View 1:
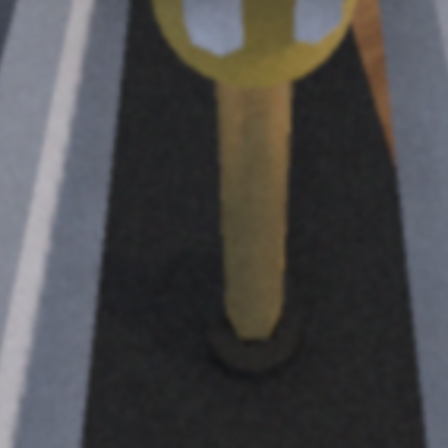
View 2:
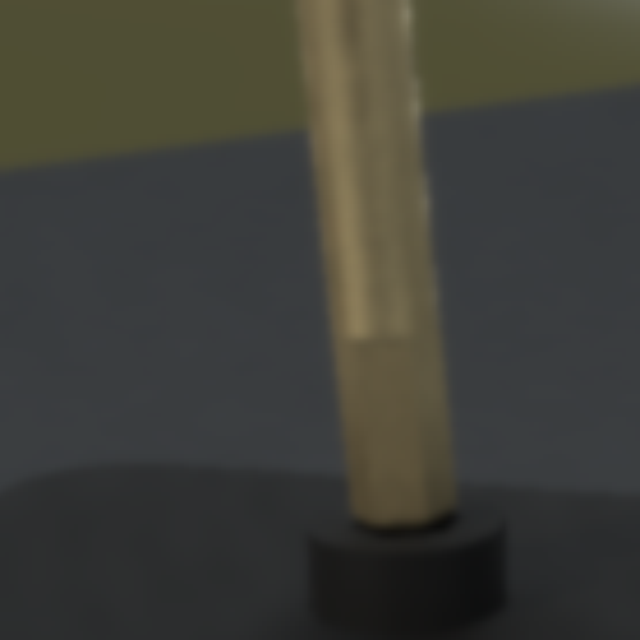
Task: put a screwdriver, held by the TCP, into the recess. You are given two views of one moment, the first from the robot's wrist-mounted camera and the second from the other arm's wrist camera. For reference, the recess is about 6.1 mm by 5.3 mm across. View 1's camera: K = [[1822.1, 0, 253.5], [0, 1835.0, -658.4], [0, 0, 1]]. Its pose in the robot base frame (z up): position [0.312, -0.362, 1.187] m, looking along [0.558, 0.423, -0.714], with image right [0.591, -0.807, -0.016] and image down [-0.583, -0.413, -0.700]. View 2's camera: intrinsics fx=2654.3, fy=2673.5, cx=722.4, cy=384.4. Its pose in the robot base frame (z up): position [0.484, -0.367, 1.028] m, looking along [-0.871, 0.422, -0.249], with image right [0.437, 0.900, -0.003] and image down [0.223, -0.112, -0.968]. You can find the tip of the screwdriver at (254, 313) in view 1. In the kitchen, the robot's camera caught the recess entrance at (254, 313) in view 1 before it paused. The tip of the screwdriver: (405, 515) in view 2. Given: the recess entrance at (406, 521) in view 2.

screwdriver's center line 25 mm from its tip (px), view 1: (254, 245)
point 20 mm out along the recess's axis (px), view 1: (250, 244)
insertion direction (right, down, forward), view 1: [0.02, 0.70, 0.71]
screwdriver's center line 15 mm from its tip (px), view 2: (376, 230)
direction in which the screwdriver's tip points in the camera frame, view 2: [0.07, 0.97, 0.23]
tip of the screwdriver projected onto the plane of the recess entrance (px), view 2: (405, 521)
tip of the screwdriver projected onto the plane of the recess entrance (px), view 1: (254, 314)
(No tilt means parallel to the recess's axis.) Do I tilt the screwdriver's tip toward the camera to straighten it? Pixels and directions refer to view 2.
No.
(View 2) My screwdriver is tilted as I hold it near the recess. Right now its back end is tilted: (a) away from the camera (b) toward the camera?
a
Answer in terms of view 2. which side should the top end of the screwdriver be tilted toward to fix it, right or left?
right
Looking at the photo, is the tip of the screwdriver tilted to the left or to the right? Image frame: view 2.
To the right.
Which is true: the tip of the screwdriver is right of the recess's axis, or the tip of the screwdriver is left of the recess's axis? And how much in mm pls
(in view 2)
0 mm
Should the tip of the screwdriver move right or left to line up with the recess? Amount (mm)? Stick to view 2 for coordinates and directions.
0 mm
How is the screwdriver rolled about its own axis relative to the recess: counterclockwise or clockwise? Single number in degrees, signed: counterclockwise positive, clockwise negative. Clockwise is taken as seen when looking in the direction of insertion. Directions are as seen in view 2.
-15
